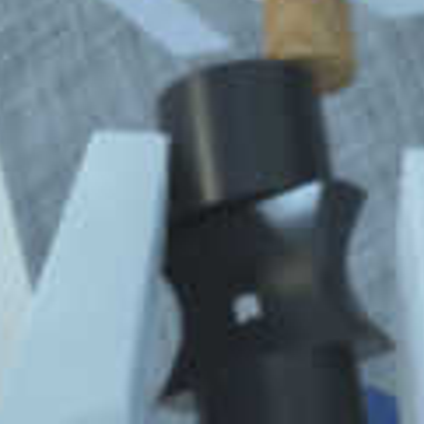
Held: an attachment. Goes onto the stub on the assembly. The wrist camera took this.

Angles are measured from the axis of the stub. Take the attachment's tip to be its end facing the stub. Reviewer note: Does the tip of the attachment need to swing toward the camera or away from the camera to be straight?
The tip needs to swing 5° away from the camera.
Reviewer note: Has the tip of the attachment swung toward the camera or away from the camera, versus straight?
The tip has swung 5° toward the camera.
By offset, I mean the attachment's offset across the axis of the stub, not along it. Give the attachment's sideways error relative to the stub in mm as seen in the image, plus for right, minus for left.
-6.4 mm
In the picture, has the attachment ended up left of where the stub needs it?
Yes
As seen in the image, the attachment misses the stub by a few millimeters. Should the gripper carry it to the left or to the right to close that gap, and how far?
To the right, 6.4 mm
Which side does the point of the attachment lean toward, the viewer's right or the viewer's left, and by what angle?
The viewer's left, 6°
